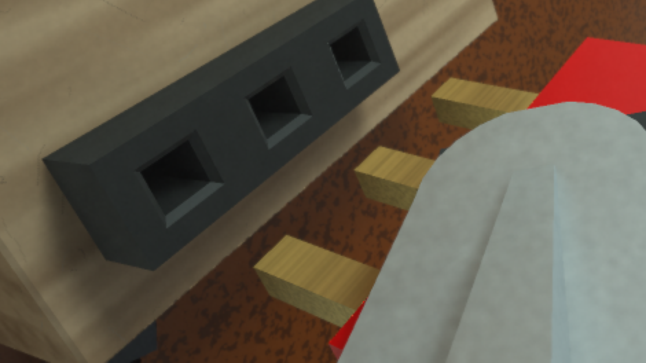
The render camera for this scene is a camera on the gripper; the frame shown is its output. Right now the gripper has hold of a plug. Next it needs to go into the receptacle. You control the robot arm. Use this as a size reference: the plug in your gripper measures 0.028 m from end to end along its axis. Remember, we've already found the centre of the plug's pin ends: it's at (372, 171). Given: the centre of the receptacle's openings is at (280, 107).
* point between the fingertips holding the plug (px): (561, 194)
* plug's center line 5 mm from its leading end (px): (410, 182)
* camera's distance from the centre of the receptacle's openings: 8.0 cm
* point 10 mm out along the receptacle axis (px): (348, 110)
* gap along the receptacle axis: 12.2 mm
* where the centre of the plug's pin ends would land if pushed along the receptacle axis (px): (287, 163)
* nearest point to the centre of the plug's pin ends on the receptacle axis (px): (365, 110)
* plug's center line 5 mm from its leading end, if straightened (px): (411, 175)
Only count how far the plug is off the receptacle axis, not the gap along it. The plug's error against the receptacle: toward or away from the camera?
Away
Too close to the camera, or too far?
Too far.
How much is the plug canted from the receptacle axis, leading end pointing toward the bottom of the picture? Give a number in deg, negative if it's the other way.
-8
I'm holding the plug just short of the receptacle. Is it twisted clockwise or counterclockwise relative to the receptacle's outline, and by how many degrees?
Counterclockwise, 5 degrees.
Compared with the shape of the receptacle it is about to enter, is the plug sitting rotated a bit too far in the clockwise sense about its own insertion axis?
No
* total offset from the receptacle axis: 6.2 mm
